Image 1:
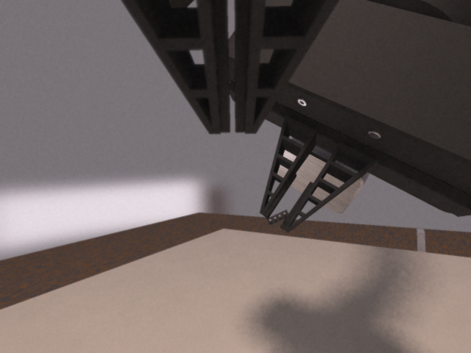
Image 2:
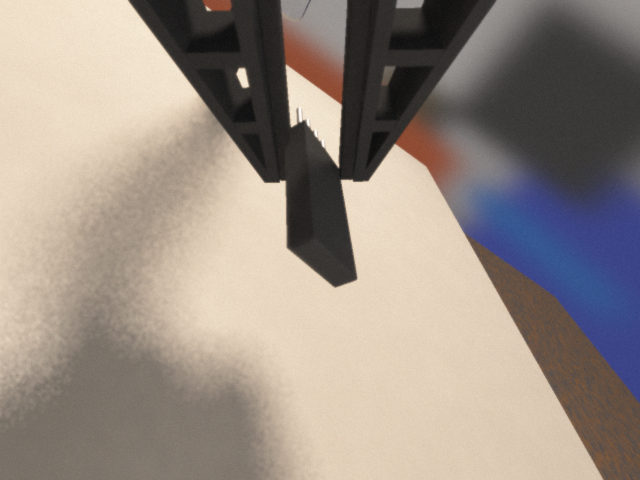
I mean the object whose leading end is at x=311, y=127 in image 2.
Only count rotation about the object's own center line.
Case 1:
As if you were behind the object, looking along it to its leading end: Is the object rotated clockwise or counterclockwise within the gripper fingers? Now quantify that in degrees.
Counterclockwise, 30°

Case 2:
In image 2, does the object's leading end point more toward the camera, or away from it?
Away

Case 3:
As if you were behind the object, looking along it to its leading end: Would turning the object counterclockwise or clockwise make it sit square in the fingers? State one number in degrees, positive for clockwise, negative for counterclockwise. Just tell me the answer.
30

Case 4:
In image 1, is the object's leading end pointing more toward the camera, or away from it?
Toward
